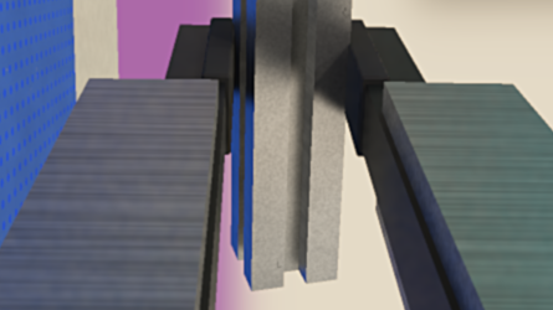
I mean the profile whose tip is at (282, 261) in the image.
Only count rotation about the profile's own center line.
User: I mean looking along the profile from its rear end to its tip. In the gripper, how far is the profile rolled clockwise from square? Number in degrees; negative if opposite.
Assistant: -14

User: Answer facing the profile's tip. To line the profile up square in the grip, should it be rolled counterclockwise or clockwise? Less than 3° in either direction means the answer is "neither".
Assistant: Counterclockwise
